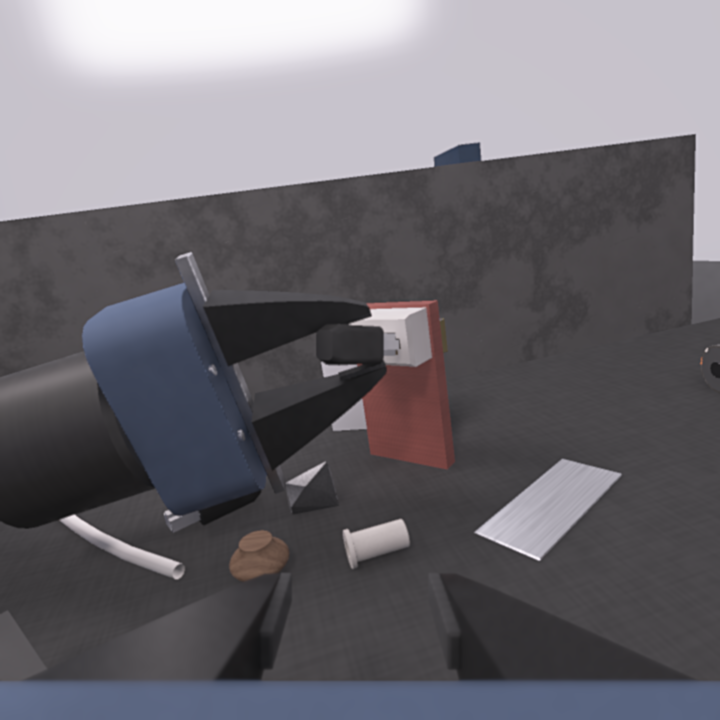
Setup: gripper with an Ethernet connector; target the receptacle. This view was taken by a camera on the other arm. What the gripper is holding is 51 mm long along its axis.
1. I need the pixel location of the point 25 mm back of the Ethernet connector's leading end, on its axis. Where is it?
[360, 344]

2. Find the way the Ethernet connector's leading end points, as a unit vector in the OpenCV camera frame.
[0.62, -0.03, 0.78]

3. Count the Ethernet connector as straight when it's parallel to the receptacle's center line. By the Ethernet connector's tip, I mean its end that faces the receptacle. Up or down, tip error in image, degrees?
Down 14°

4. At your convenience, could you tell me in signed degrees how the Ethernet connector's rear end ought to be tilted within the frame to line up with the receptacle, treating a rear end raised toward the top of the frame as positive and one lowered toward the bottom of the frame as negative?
-14°

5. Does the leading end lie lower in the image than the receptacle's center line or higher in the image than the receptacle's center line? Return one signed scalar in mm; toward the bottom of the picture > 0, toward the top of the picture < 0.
0

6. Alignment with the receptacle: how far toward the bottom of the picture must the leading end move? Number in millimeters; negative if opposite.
0

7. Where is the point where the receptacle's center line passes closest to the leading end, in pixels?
[389, 344]

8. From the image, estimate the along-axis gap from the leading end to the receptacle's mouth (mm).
2

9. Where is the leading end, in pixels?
[390, 344]

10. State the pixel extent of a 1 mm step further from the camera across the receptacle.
1.5

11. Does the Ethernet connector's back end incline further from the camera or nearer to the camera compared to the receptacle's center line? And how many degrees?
5 deg nearer

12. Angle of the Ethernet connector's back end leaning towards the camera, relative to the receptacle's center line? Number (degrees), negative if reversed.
5

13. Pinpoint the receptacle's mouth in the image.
[391, 343]

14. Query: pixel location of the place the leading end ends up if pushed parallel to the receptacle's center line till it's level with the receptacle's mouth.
[392, 343]

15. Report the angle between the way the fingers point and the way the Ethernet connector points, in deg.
51

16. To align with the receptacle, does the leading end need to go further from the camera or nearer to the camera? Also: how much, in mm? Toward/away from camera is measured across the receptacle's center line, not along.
1 mm further

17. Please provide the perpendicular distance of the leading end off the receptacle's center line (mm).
1
